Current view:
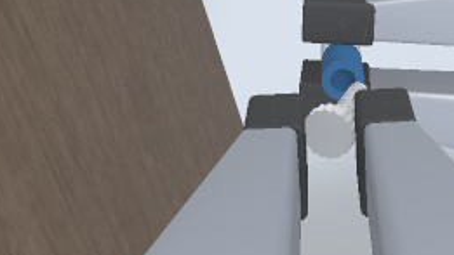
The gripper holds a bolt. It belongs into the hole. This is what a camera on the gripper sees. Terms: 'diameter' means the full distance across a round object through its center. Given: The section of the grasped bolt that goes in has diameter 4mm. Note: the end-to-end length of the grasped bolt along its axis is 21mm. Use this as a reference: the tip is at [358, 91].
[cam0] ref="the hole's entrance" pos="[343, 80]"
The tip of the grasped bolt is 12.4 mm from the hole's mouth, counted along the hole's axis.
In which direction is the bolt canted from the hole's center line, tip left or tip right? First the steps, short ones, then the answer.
Tip at [358, 91]
20 mm back along its center line: [328, 133]
If it were straight, that would be at [363, 130]
The difference has a component of 35.4 px left
At about 5.65 px/mm, that's 35.4 / 5.65 = 6.3 mm
Its tail end leans asin(6.3 / 20) = 18° that way, so its tip points right
Answer: Right
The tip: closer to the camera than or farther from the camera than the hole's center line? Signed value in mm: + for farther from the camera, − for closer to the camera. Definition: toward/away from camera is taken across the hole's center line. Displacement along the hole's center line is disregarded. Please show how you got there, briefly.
Tip at [358, 91], hole at [343, 80]
Gap along the axis ≈ 12.4 mm
Pushed straight in, it lands at [356, 70]
Its miss has a component of 8.9 px closer to the camera
Scale that way ≈ 4.5 px/mm
Offset = 8.9 / 4.5 = 2.0 mm
Answer: -2.0
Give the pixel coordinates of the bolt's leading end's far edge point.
[359, 100]
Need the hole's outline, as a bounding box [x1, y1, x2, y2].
[330, 68, 355, 92]
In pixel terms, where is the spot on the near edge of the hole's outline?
[341, 69]
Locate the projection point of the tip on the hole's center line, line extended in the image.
[344, 102]
